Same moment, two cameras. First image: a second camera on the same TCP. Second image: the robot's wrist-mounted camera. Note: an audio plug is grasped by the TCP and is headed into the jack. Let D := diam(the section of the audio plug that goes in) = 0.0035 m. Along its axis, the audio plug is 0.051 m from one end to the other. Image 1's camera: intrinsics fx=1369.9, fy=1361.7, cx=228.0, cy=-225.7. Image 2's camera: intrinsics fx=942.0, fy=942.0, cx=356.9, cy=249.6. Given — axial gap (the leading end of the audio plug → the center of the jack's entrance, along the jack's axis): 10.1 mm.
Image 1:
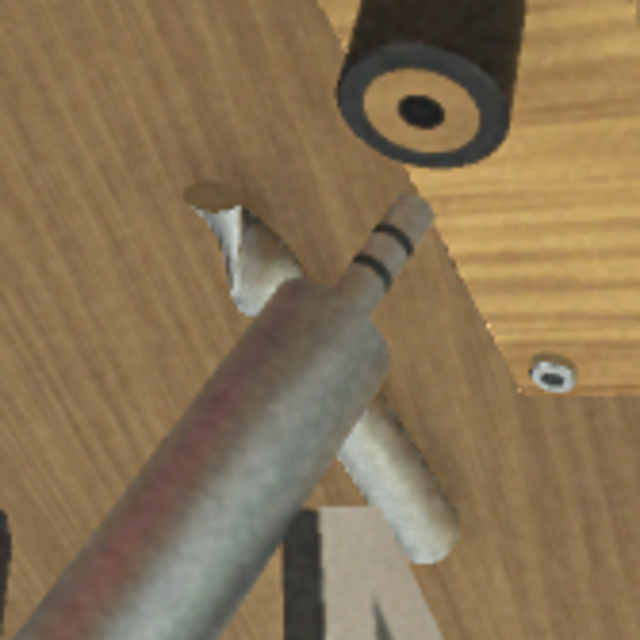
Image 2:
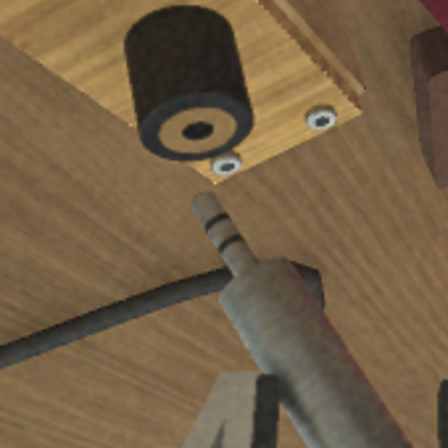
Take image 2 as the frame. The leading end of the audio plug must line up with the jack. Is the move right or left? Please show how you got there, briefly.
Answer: Leading end at [200, 197], jack at [198, 130]
Gap along the axis ≈ 10.1 mm
Pushed straight in, it lands at [187, 133]
Its miss has a component of 10.6 px left
Scale that way ≈ 7.61 px/mm
Offset = 10.6 / 7.61 = 1.4 mm
Answer: right
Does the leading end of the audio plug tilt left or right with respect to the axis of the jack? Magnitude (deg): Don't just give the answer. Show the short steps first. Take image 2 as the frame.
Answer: Leading end at [200, 197]
30 mm back along its center line: [323, 388]
If it were straight, that would be at [245, 419]
The difference has a component of 82.2 px right
At about 8.68 px/mm, that's 82.2 / 8.68 = 9.5 mm
Its tail end leans asin(9.5 / 30) = 18° that way, so its leading end points left
Answer: left, 18°
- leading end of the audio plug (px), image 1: [418, 205]
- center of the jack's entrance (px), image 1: [421, 111]
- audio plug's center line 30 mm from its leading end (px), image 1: [208, 508]
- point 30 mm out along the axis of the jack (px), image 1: [353, 425]
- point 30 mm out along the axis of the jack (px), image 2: [241, 336]
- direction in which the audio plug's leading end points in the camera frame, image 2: [-0.54, -0.77, 0.36]
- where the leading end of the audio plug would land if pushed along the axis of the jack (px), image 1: [436, 114]
